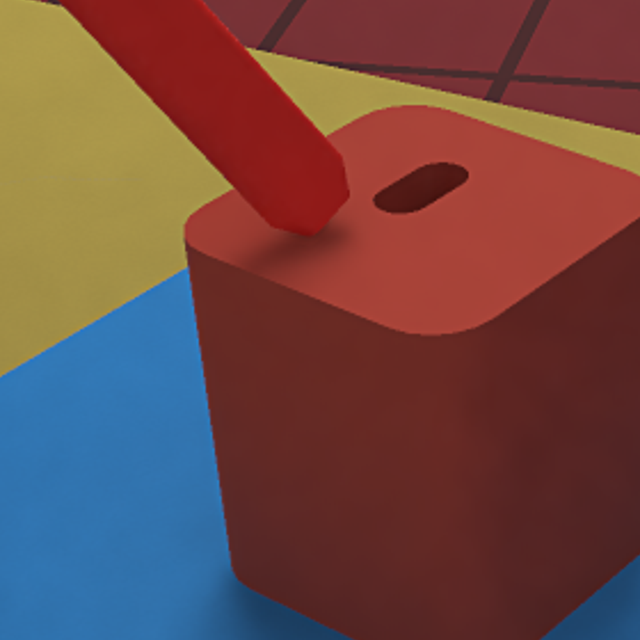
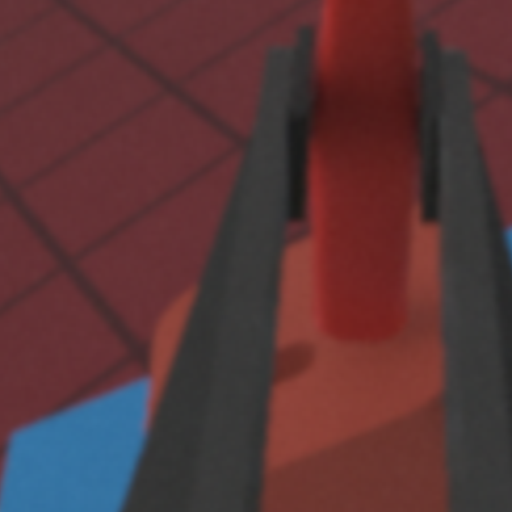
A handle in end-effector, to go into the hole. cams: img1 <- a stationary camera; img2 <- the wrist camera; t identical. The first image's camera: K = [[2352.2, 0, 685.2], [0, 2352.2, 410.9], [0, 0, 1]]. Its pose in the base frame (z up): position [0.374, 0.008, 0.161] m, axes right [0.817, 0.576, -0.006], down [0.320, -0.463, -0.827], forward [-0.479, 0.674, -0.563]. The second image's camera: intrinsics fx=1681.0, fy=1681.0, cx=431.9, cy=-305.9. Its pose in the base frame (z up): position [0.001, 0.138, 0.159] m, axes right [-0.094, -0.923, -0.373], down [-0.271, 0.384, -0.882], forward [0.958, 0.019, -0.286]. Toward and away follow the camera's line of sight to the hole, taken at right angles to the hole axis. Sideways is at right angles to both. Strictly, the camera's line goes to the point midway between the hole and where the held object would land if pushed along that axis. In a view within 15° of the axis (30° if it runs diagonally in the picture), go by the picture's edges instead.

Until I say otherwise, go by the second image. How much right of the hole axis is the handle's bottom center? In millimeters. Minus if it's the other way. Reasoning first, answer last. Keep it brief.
Bottom at (359, 330), hole at (268, 370)
Gap along the axis ≈ 2.0 mm
Pushed straight in, it lands at (365, 342)
Its miss has a component of 99.5 px right
Scale that way ≈ 7.58 px/mm
Offset = 99.5 / 7.58 = 13.1 mm
Answer: 13.1
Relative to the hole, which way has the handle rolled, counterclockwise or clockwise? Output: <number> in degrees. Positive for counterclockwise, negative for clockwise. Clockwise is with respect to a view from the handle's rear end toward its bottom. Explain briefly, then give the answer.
Across its bottom, its midline runs from (332, 330) to (387, 331)
Matched to the hole, that would run from (332, 335) to (386, 326)
So it's rolled about 10° clockwise
Answer: -10
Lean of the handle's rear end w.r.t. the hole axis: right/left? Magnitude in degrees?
right, 11°
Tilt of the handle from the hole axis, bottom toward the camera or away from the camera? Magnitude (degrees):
away, 34°
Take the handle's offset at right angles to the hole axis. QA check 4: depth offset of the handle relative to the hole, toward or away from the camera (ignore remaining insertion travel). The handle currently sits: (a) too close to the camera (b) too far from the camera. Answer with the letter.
a
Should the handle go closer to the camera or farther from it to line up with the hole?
Farther
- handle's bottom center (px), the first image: (328, 214)
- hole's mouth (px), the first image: (421, 187)
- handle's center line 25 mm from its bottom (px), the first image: (186, 60)
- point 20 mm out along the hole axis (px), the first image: (409, 40)
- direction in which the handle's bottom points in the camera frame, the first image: [0.59, 0.68, 0.44]
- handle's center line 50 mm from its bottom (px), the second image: (365, 136)
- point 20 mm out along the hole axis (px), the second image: (208, 255)
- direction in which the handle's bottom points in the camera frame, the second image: [-0.04, 0.71, 0.70]
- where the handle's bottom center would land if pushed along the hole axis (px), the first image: (330, 229)
